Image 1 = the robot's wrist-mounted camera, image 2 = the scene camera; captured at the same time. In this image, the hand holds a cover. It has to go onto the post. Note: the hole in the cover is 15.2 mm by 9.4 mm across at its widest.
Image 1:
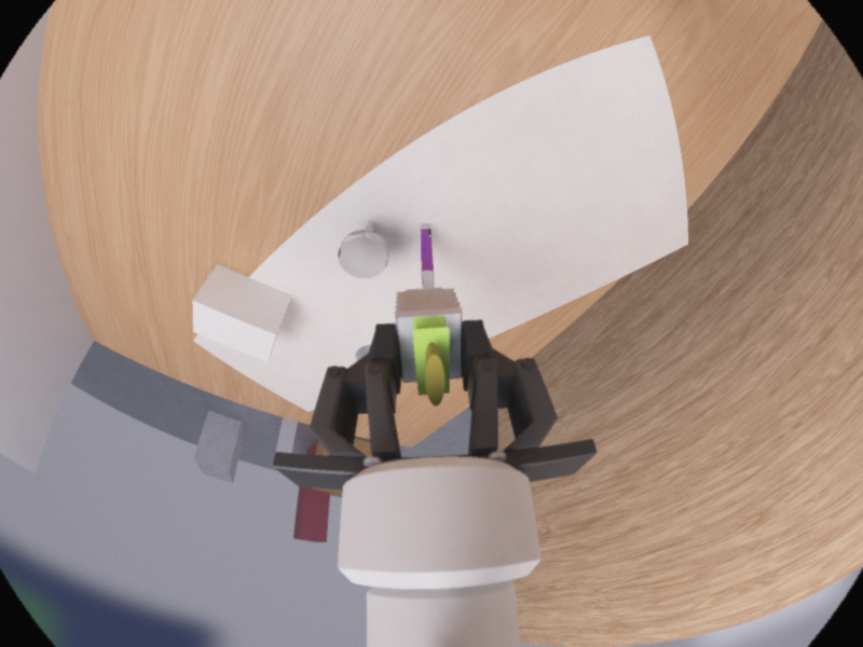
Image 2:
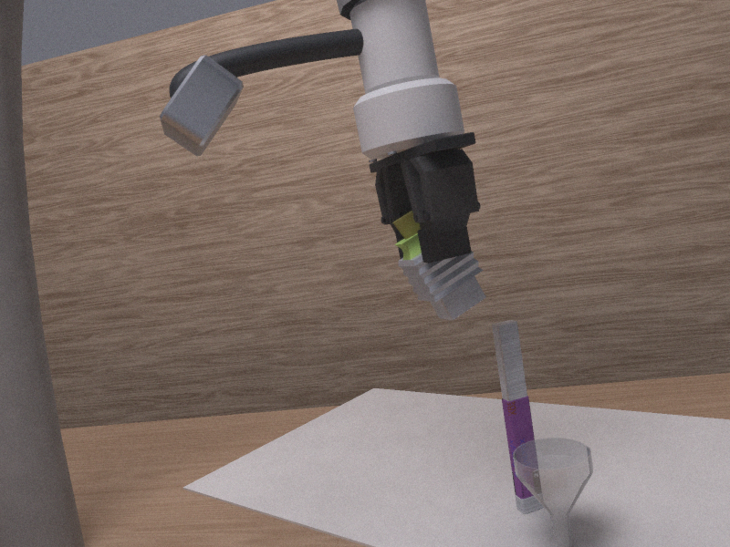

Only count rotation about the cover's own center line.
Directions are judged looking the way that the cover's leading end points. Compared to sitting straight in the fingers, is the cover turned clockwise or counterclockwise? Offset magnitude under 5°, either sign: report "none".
none
